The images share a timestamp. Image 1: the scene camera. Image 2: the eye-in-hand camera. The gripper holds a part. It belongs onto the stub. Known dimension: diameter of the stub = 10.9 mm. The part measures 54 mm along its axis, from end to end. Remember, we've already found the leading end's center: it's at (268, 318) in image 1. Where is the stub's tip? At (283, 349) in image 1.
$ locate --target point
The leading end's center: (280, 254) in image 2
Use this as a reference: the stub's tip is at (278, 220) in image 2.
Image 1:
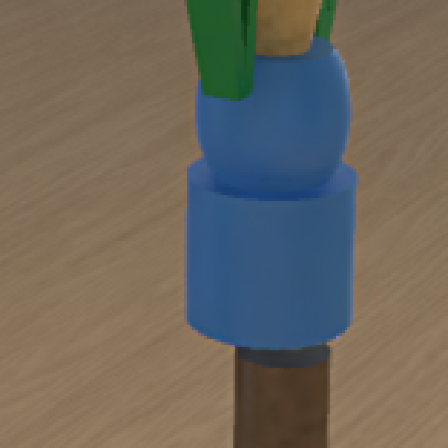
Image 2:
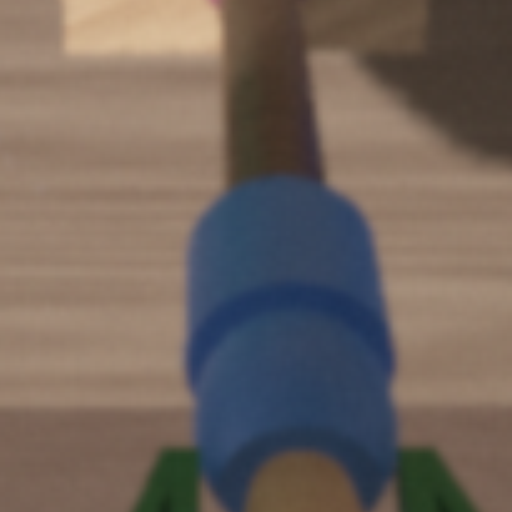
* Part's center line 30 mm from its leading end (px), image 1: (274, 63)
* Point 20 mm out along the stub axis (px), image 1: (287, 181)
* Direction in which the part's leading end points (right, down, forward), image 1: [0.00, 0.96, 0.26]
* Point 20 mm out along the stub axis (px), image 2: (289, 346)
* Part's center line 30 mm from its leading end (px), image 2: (298, 470)
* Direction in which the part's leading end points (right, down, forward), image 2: [0.00, -0.51, 0.86]
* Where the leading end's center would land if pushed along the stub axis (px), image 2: (279, 235)
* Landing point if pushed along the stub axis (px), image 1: (267, 346)
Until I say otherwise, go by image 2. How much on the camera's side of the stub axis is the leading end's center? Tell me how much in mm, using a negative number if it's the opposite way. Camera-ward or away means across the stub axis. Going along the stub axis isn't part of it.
-1.9
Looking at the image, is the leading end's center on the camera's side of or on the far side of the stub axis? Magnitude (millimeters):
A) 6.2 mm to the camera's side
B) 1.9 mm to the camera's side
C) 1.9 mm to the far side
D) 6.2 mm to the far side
C
